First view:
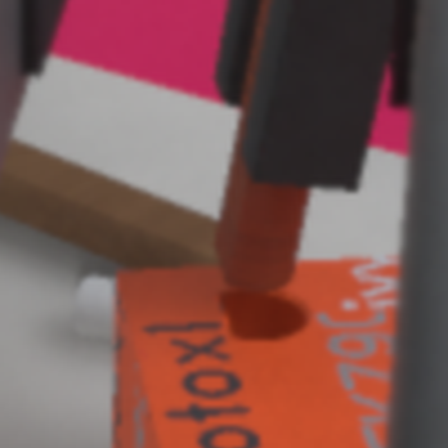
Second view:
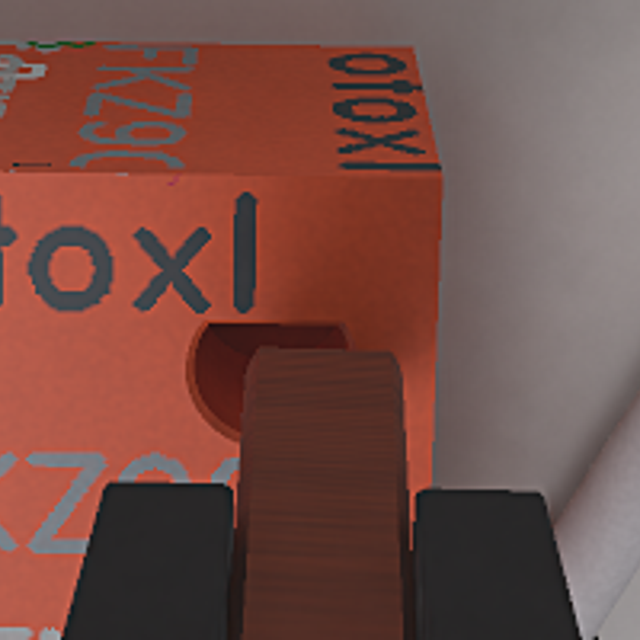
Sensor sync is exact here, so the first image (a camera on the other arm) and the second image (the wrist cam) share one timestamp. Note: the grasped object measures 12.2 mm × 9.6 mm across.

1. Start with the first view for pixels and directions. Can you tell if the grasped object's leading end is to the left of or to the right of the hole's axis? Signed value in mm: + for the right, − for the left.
-1.5

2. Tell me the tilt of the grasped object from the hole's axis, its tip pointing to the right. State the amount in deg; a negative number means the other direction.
-9

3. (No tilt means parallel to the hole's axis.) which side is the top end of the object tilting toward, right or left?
right

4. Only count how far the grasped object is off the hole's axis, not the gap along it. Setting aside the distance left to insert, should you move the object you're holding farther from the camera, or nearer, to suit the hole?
Nearer

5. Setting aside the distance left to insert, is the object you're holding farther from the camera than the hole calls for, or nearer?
Farther
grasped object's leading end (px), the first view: (246, 266)
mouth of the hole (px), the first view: (256, 313)
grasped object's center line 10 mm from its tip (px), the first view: (260, 195)
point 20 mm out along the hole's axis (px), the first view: (261, 166)
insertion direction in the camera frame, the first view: [-0.03, 0.97, 0.24]
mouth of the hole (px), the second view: (272, 370)
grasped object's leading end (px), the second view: (323, 387)
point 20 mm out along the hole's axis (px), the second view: (272, 502)
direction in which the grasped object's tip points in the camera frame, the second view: [0.00, -0.36, 0.93]
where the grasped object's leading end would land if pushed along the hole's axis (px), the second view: (322, 361)
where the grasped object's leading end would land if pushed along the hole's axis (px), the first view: (245, 298)

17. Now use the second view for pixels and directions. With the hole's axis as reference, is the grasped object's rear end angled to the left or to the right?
left

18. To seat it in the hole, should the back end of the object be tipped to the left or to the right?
right
